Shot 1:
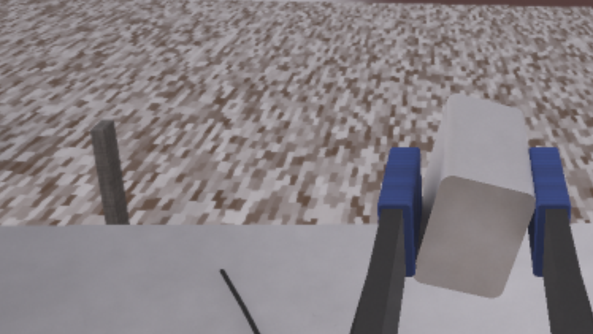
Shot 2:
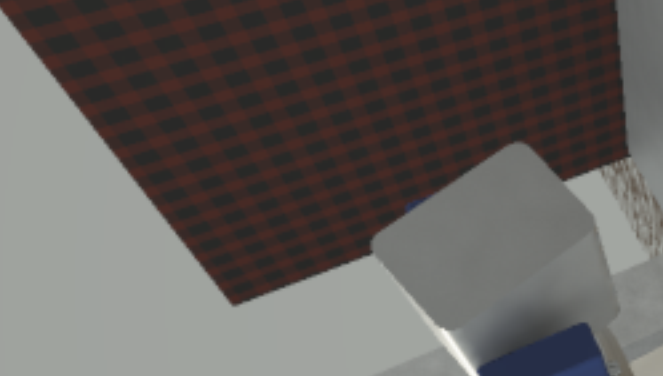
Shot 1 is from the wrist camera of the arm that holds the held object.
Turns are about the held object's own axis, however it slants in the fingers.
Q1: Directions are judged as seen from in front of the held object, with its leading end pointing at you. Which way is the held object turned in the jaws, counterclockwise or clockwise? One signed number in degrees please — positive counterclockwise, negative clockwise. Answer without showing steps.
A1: 16
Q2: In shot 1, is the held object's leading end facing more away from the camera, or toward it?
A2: away
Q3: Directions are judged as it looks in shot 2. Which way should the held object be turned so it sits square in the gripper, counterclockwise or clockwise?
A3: clockwise
